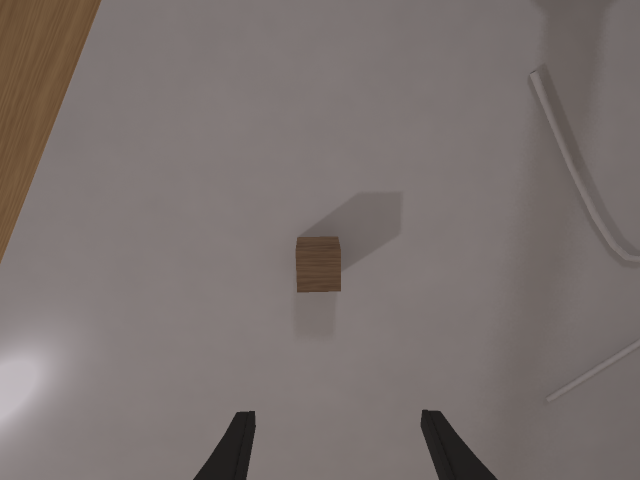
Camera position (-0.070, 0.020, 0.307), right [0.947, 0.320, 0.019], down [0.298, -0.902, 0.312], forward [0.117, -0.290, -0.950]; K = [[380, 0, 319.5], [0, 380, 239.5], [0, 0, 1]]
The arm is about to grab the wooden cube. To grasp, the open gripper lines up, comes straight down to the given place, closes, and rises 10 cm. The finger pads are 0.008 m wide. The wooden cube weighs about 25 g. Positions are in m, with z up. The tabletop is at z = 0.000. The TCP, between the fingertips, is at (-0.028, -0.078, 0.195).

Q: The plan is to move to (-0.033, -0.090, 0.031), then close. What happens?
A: It's held firmly, and lifts cleanly.

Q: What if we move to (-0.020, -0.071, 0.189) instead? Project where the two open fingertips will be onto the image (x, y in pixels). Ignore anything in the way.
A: (282, 398) and (441, 397)

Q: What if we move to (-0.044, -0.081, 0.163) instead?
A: (227, 361) and (364, 361)
